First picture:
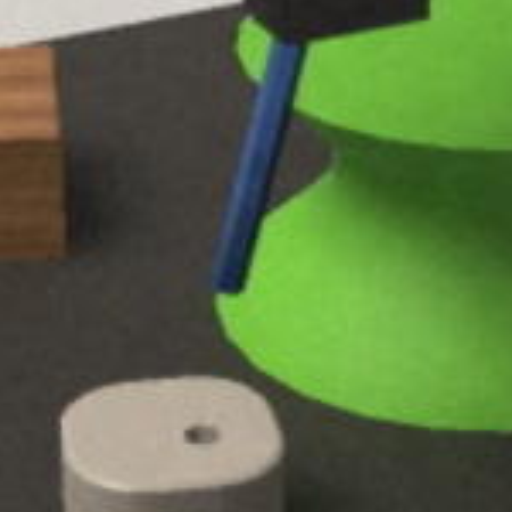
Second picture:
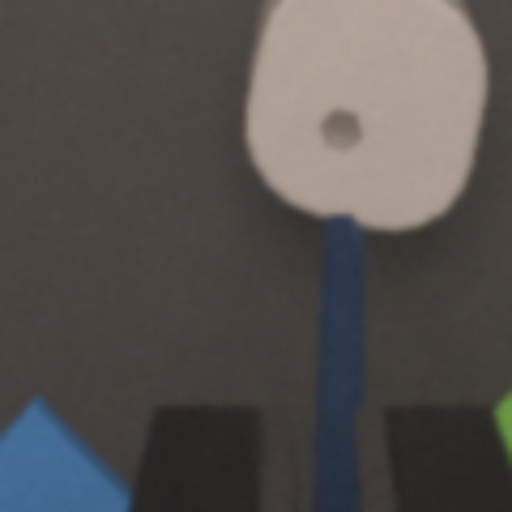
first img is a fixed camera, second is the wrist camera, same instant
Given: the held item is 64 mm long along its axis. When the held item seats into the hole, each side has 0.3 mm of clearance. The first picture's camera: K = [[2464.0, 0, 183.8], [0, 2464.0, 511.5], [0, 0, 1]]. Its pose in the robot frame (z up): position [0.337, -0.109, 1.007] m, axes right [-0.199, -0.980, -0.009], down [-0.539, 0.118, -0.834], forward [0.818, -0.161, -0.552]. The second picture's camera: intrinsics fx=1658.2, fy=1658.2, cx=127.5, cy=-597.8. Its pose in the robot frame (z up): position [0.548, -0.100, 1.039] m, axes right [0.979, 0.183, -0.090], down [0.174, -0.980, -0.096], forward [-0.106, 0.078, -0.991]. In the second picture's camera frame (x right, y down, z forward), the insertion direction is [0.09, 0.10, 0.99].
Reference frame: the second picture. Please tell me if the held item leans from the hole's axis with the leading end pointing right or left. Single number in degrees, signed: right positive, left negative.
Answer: +4
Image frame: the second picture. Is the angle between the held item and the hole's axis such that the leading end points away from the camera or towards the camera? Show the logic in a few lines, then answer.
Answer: Leading end at (342, 228)
30 mm back along its center line: (339, 484)
If it were straight, that would be at (358, 393)
The difference has a component of 96.3 px away from the camera
At about 14.62 px/mm, that's 96.3 / 14.62 = 6.6 mm
Its tail end leans asin(6.6 / 30) = 13° that way, so its leading end points towards the camera
Answer: Towards
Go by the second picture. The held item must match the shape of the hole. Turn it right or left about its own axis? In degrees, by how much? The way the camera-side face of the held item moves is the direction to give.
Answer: Right, 15°
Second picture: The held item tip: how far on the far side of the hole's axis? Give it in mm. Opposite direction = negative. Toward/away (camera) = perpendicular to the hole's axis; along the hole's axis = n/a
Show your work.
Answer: The second picture: leading end at (342, 228), hole at (341, 130)
The first picture: leading end at (226, 289), hole at (202, 435)
Let g be the gap along the axis, d the offset away from the second picture's camera, and s the offset to the right in the second picture
s ≈ -0.8 mm
In the second picture it looks 8.1 mm out along the axis: 0.31 g + 0.95 d + 0.01 s = 8.1
In the first picture it looks 15.5 mm out along the axis: 0.85 g + 0.24 d + 0.47 s = 15.5
Solving: g = 17.9 mm, d = 2.7 mm
Answer: +2.7
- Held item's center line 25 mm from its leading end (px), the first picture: (282, 72)
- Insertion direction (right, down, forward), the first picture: [0.01, 0.83, 0.55]
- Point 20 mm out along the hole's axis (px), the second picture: (349, 206)
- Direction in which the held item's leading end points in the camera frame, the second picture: [0.14, -0.13, 0.98]
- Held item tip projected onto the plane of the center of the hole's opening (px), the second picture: (336, 157)
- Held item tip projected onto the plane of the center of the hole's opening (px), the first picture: (226, 432)
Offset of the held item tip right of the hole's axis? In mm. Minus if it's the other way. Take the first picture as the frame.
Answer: +2.7
